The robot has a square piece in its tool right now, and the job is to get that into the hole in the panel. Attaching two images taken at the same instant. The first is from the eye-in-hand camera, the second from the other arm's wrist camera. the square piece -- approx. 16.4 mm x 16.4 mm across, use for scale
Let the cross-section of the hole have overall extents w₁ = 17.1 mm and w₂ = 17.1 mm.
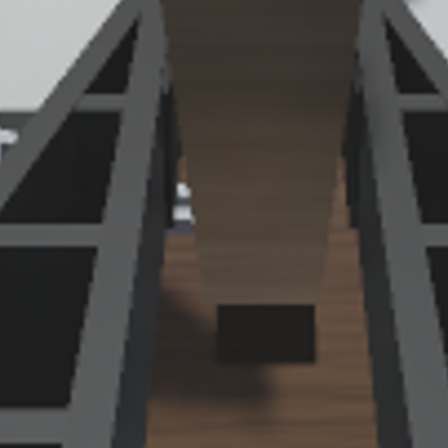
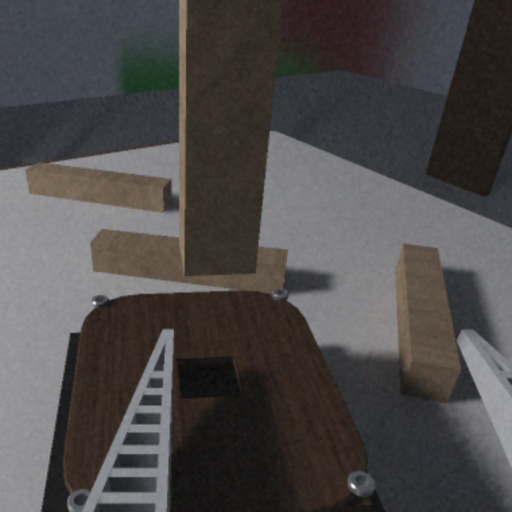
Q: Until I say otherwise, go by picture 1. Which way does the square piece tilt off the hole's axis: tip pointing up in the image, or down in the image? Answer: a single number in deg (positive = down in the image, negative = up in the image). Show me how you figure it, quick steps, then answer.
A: Tip at (261, 248)
50 mm back along its center line: (261, 113)
If it were straight, that would be at (261, 113)
The difference has a component of 0.0 px down in the image
At about 8.33 px/mm, that's 0.0 / 8.33 = 0.0 mm
Its top leans asin(0.0 / 50) = 0° that way
Answer: 0

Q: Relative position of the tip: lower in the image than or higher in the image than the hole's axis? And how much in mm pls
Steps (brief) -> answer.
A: Tip at (261, 248), hole at (265, 314)
Gap along the axis ≈ 38.6 mm
Pushed straight in, it lands at (261, 316)
Its miss has a component of 1.6 px down in the image
Scale that way ≈ 5.79 px/mm
Offset = 1.6 / 5.79 = 0.3 mm
Answer: lower, 0.3 mm
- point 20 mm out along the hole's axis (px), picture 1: (266, 281)
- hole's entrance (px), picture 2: (208, 376)
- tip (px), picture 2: (215, 257)
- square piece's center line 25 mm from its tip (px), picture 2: (220, 153)
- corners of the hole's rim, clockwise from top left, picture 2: (176, 358), (233, 356), (243, 395), (180, 399)
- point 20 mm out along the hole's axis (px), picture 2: (211, 319)
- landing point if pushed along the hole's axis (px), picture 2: (209, 378)
